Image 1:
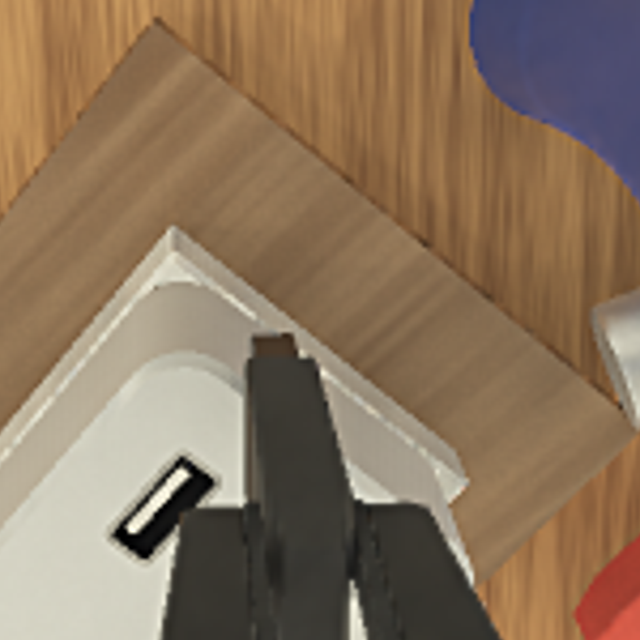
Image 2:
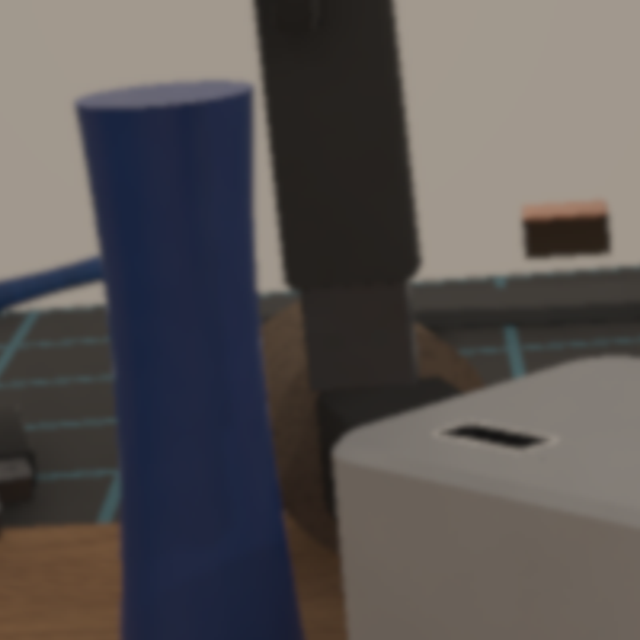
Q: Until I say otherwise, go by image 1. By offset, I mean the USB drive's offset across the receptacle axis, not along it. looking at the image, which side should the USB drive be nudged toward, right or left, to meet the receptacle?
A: left
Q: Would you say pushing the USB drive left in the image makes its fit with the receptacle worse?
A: No
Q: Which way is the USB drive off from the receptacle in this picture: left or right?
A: right
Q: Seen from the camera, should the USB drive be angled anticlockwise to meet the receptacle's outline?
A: No
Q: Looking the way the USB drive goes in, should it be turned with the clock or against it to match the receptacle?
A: With it
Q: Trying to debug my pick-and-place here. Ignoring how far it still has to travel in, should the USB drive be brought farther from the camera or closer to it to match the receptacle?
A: Farther
